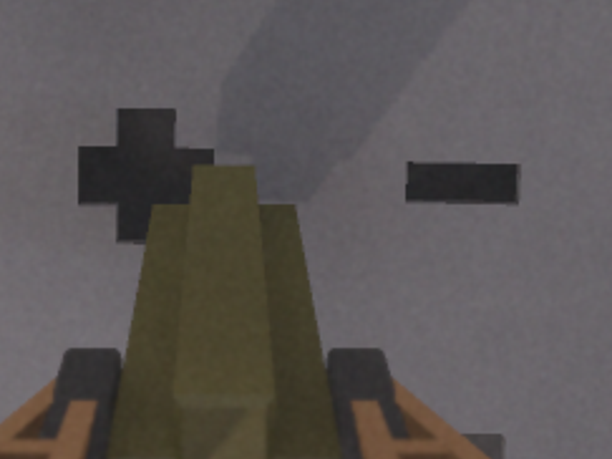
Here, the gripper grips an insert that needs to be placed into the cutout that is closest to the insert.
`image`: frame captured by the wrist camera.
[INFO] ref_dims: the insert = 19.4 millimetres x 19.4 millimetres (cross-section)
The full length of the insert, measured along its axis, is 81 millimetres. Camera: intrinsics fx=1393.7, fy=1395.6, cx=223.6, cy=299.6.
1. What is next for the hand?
Swing the insert's rear end 2.1 deg to the left and 6.7 deg toward the top of the picture, pivoting on its leading end. Shift the insert 12 mm to the left and 6 mm toward the top of the picture. Then guide it straight in.
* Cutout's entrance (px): (145, 177)
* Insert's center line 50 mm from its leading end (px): (224, 367)
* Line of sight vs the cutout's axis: 9.1 deg
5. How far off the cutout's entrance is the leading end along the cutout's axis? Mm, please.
Hard to tell when looking along the axis: about 0 to 20 mm. A side view would help.
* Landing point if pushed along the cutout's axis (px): (226, 219)
